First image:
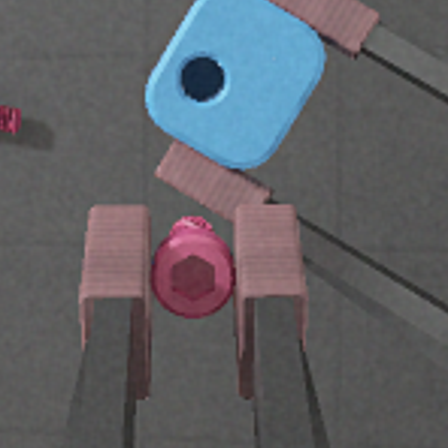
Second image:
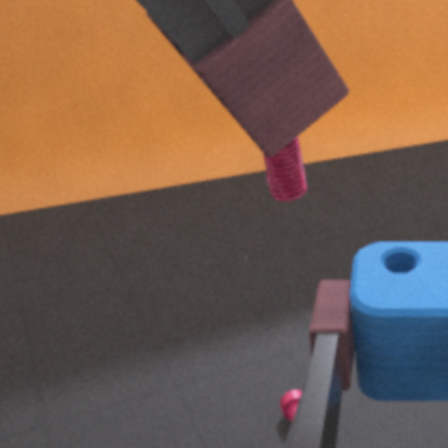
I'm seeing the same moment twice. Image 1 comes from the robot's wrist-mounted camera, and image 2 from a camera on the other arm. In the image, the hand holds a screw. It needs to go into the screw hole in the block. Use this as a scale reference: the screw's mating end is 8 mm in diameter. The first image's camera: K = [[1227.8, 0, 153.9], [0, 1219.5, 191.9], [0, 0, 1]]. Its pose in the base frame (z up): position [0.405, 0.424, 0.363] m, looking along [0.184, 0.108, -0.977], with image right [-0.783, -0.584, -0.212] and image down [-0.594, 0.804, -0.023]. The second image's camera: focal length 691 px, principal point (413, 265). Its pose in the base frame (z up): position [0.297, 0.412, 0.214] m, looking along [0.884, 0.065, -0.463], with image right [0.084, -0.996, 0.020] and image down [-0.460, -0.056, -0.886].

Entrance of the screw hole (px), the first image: (202, 79)
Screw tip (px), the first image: (192, 238)
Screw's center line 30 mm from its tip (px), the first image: (193, 275)
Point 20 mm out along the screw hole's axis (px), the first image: (204, 82)
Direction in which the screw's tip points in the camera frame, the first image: [0.03, -0.14, 0.99]
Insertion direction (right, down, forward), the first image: [0.03, -0.11, 0.99]
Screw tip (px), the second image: (288, 190)
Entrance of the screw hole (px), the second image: (400, 260)
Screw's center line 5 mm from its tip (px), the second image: (285, 171)
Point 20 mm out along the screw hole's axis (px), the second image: (399, 195)
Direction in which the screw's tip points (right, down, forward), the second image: [0.03, 0.75, 0.66]
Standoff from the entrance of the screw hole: 29.4 mm
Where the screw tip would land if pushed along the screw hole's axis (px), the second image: (303, 291)
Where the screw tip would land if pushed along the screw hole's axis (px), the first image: (192, 215)
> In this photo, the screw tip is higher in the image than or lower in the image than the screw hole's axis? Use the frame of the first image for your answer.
Lower
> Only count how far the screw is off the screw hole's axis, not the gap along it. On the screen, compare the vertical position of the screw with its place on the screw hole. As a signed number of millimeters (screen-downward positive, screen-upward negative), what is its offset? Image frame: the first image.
+26.2 mm
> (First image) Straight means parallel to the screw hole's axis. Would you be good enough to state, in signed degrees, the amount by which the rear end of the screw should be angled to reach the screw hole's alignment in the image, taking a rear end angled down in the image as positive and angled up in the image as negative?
-1.8°
